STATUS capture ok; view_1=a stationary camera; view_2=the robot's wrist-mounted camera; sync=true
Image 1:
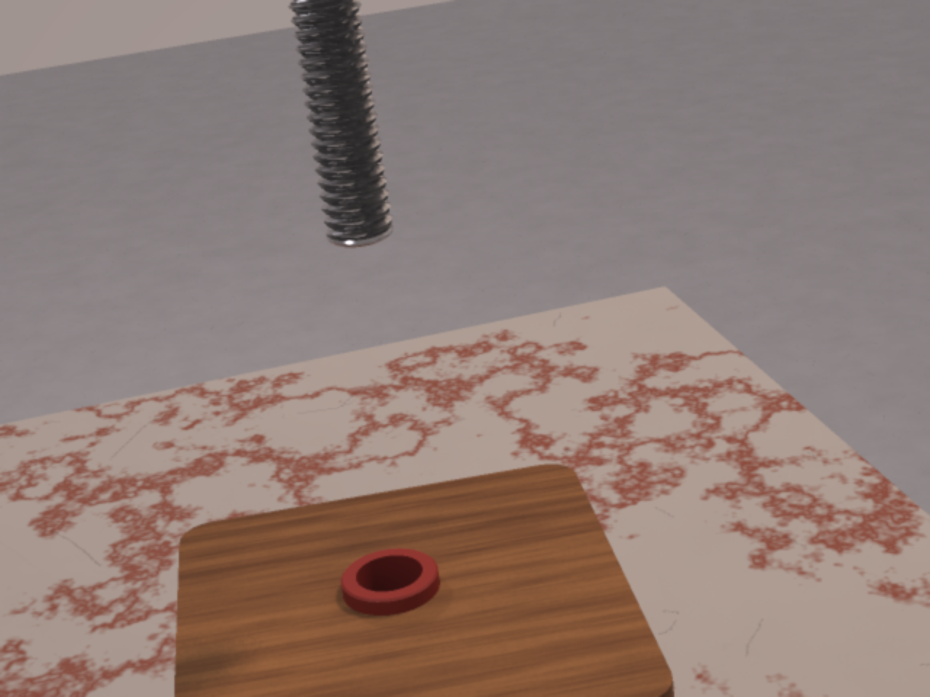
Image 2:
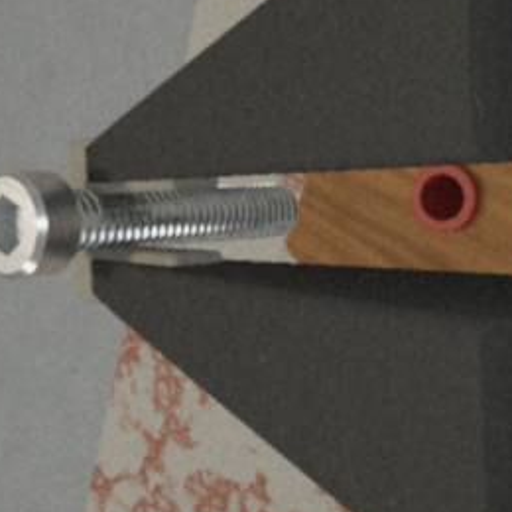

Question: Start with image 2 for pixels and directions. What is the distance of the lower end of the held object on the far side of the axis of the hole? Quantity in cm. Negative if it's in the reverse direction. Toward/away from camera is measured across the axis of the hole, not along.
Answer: 0.45
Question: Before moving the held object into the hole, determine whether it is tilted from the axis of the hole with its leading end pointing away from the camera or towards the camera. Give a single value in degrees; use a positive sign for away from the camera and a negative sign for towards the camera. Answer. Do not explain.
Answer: 1
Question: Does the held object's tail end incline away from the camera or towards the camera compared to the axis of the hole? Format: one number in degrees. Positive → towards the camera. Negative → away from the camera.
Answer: 1
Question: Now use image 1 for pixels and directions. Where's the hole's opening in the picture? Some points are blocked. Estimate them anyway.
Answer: (389, 573)
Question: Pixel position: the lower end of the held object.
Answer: (360, 235)
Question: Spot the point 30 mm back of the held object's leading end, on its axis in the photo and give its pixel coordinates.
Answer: (334, 66)
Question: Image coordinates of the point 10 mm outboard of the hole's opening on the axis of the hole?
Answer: (382, 527)
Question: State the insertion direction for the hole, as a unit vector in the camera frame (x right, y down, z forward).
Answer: [0.11, 0.91, 0.40]
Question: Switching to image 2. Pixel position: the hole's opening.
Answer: (441, 197)
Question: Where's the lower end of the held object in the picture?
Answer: (278, 210)
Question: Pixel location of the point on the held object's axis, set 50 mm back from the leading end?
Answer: (122, 219)
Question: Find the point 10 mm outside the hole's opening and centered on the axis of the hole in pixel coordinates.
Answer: (423, 199)
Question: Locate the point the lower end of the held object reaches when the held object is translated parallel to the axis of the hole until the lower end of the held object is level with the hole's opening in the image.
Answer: (426, 197)
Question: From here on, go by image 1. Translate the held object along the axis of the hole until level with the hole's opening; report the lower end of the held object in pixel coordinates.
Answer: (409, 564)
